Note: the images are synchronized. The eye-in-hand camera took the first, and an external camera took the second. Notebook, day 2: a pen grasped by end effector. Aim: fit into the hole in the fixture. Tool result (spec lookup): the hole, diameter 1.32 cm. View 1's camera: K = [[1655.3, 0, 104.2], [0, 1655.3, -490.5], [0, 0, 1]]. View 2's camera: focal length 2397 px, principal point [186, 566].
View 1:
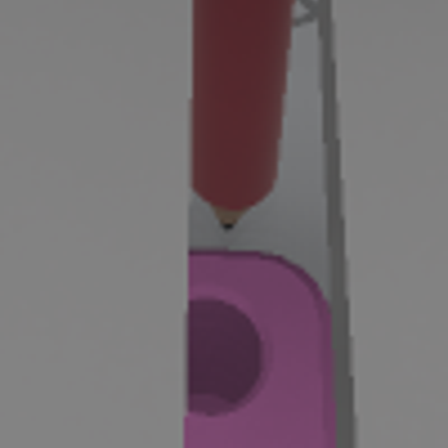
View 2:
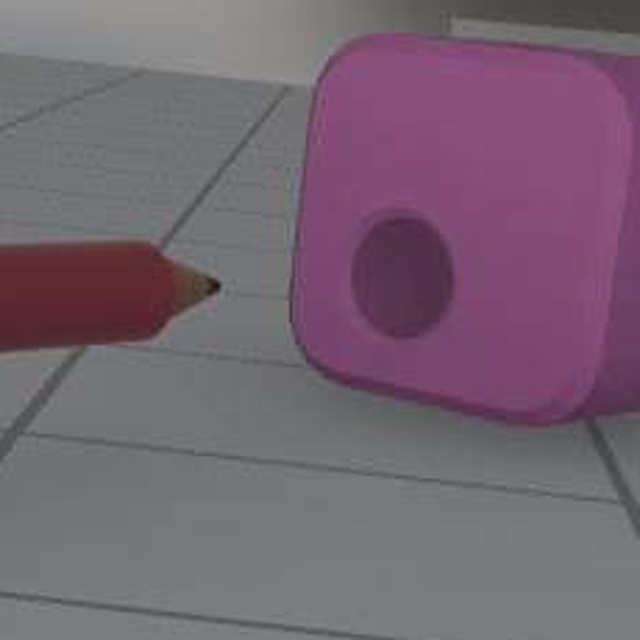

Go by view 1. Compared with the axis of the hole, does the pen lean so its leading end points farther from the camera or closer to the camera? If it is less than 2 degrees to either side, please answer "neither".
neither

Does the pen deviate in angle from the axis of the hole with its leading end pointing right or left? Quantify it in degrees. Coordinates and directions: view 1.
0 degrees

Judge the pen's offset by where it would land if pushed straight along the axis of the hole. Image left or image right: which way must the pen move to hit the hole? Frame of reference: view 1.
Image left

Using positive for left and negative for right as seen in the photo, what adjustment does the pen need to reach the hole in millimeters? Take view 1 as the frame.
+1.2 mm

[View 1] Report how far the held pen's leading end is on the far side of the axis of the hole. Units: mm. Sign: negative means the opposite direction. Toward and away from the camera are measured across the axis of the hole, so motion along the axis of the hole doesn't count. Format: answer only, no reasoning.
-0.1
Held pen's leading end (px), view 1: [227, 226]
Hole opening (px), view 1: [208, 348]
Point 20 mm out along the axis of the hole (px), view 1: [213, 266]
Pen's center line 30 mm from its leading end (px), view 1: [237, 71]
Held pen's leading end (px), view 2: [218, 285]
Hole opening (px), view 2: [394, 278]
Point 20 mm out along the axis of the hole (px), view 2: [284, 285]
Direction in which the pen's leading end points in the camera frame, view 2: [0.63, -0.13, 0.77]
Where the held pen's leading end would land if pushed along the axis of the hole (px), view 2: [385, 275]
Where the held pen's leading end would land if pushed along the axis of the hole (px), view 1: [218, 350]
